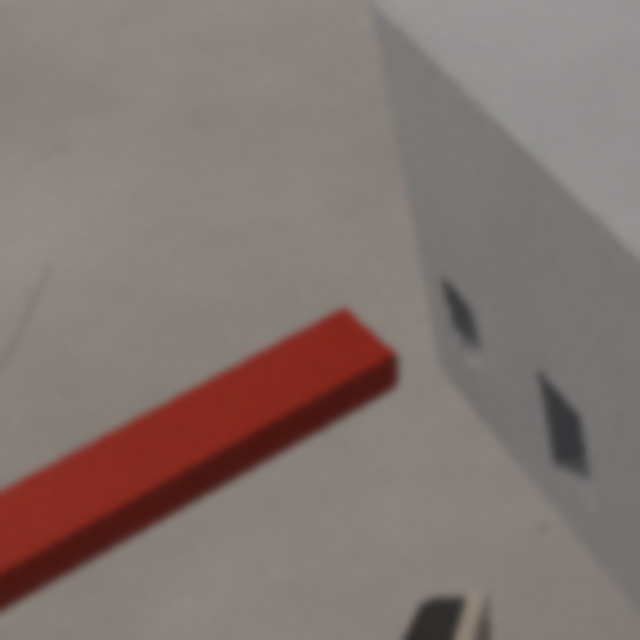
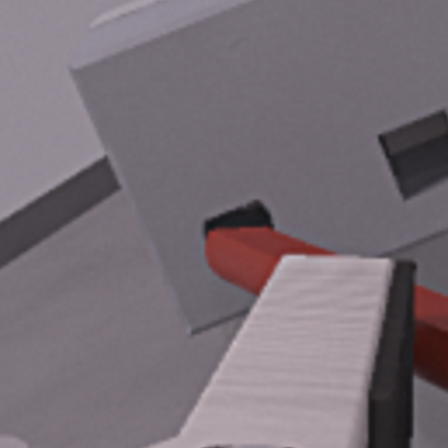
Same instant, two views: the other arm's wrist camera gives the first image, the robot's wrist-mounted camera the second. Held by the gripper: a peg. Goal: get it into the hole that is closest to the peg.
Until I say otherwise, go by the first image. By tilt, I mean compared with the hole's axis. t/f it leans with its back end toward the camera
true
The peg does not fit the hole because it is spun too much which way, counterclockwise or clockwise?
clockwise
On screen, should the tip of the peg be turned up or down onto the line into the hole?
down
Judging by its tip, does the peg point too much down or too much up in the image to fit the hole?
up
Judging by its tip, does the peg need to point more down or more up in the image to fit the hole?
down
